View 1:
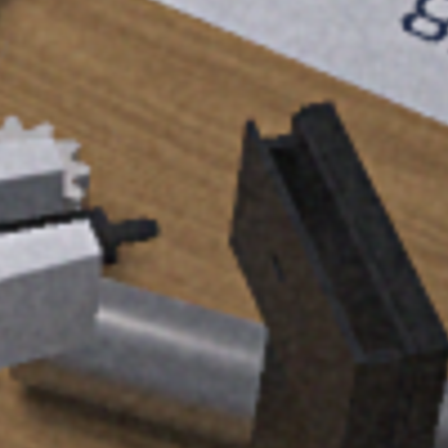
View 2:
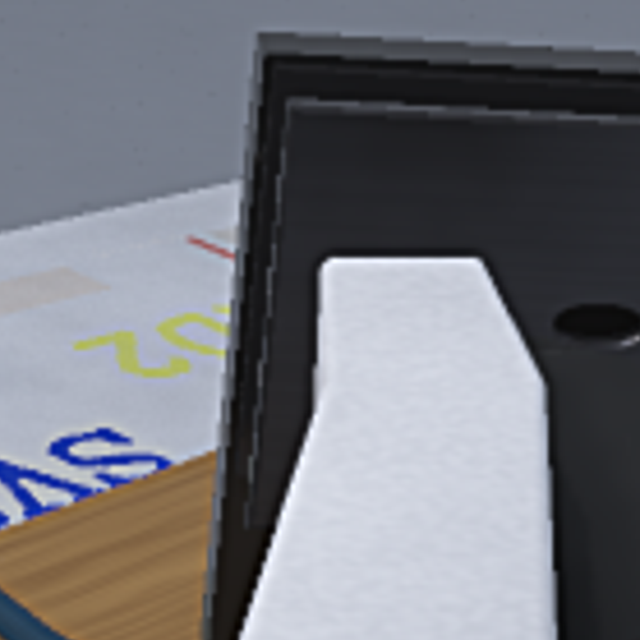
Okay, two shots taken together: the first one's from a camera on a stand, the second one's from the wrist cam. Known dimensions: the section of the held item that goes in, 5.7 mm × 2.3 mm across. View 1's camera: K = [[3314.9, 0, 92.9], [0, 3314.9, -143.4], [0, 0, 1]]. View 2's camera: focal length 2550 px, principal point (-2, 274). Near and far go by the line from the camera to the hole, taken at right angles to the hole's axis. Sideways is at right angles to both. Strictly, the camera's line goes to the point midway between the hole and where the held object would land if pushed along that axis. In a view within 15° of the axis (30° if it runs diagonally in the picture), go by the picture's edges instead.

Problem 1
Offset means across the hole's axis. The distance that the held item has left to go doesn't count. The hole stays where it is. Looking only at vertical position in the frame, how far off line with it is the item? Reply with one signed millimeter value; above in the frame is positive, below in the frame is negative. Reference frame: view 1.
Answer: +11.7 mm

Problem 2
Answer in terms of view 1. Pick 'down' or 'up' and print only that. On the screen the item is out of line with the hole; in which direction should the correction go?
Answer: down

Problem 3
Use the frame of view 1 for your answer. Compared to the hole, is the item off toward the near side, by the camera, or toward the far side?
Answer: Toward the far side, 1.9 mm.
